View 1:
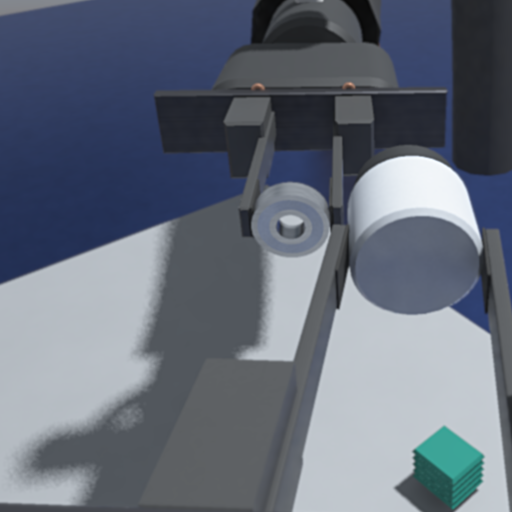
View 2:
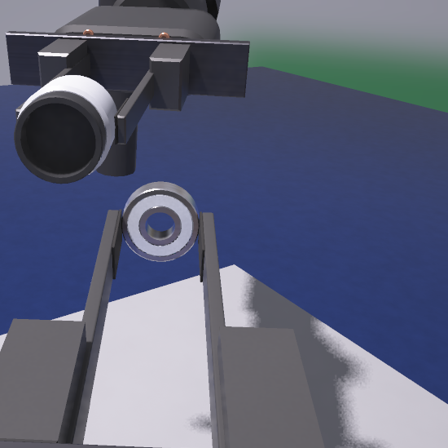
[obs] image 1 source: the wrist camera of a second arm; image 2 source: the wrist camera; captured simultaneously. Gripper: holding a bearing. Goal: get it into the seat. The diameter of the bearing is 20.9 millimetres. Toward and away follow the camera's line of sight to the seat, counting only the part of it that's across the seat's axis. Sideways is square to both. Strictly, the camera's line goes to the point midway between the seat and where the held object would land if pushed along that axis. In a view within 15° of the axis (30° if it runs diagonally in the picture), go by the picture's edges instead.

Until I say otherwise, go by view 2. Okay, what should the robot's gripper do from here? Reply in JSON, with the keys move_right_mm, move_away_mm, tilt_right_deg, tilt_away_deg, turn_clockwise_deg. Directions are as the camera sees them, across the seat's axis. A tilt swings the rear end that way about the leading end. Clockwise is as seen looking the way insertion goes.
{"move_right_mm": -34.2, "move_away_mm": -6.6, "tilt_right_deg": 1, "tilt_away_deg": 1, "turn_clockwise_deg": 0}
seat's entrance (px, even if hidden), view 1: [405, 190]
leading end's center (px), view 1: [290, 227]
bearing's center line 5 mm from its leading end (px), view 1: [291, 216]
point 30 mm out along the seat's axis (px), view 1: [397, 135]
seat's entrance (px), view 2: [58, 141]
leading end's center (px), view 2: [160, 217]
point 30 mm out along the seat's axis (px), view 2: [33, 172]
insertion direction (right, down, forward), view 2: [0.05, -0.40, 0.92]
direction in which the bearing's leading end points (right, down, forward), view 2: [0.05, -0.38, 0.93]
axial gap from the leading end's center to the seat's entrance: 0.0117 m
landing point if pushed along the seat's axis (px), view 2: [162, 203]
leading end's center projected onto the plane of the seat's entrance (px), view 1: [288, 253]
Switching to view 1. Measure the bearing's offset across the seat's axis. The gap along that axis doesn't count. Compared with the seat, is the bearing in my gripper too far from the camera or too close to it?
It's too far from the camera.
